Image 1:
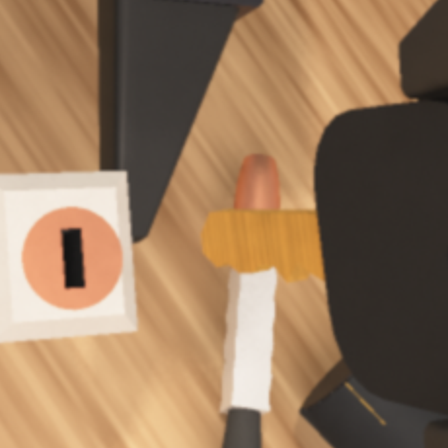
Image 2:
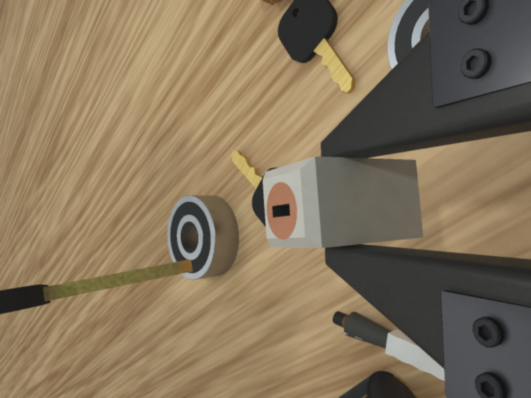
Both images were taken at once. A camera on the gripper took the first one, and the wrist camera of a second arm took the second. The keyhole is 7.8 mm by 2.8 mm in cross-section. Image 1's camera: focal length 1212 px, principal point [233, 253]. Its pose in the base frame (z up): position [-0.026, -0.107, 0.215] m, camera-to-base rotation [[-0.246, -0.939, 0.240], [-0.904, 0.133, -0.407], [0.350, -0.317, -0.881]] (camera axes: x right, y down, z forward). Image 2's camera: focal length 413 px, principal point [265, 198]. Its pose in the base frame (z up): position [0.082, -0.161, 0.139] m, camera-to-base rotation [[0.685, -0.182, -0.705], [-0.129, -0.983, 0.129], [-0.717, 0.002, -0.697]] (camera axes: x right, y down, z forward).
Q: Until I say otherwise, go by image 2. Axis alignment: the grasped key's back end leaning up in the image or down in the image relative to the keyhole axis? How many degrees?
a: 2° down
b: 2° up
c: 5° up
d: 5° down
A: d
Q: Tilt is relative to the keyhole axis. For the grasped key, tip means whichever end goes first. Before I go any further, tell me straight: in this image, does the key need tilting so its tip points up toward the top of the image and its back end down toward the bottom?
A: No
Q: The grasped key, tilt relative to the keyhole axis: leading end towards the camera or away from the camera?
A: towards
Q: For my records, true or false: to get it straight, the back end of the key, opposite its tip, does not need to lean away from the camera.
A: True
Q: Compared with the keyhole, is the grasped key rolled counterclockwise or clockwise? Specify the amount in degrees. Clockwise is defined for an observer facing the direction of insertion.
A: 7° counterclockwise
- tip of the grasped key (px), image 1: [211, 242]
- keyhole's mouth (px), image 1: [73, 258]
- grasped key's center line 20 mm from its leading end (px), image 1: [301, 248]
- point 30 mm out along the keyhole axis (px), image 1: [145, 240]
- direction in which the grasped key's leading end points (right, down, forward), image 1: [-0.47, -0.04, 0.88]
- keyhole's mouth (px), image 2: [281, 210]
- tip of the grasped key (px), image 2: [190, 265]
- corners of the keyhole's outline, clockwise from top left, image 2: [272, 206], [289, 203], [290, 215], [272, 217]
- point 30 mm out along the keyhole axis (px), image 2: [152, 216]
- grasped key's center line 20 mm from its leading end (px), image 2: [85, 286]
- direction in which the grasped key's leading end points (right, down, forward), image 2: [0.91, -0.13, 0.40]
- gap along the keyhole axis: 22.6 mm
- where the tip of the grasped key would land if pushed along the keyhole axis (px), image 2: [283, 255]
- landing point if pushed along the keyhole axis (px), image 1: [149, 255]
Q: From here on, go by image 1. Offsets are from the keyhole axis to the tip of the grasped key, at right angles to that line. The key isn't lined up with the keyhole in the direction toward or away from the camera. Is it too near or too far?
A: Too far
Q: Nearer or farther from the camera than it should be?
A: farther
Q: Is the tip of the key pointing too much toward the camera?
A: Yes
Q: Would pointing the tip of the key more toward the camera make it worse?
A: Yes
